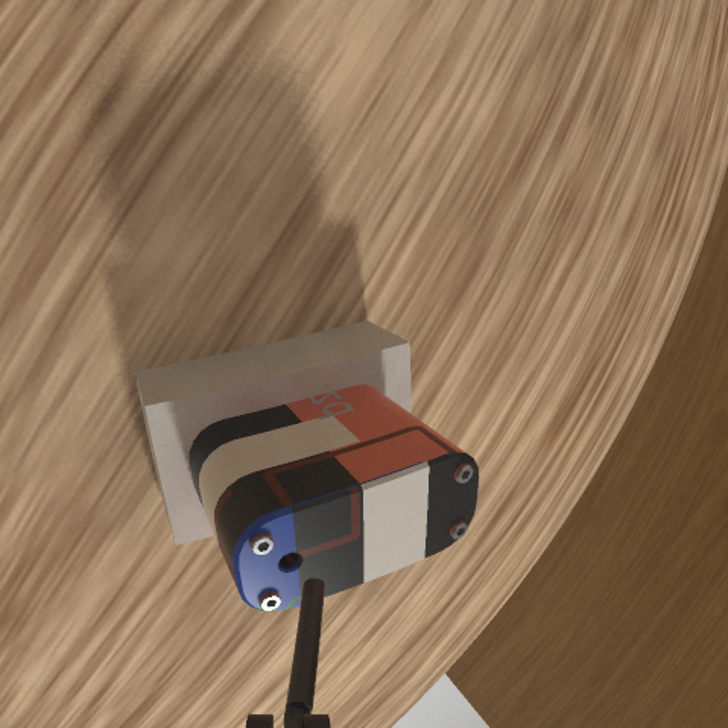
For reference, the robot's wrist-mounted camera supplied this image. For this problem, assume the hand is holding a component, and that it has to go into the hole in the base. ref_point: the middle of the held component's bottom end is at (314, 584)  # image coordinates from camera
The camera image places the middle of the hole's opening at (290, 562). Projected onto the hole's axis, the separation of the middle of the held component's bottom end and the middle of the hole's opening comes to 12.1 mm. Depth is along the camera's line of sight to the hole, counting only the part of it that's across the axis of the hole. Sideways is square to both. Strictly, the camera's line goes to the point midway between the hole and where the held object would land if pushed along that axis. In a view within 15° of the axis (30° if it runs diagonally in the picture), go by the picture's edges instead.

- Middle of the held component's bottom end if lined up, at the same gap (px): (315, 603)
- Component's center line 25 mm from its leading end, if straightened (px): (384, 691)
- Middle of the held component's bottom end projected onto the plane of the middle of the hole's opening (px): (289, 543)

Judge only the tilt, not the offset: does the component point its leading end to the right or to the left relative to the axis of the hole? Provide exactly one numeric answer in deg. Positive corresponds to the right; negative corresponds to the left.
+25
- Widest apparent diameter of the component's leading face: 22 px
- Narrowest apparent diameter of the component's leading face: 15 px

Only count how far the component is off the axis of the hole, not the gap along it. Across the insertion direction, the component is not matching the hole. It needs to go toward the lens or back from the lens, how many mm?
Back from the lens, 4.6 mm.

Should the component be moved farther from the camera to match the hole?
Yes
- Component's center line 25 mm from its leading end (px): (299, 706)
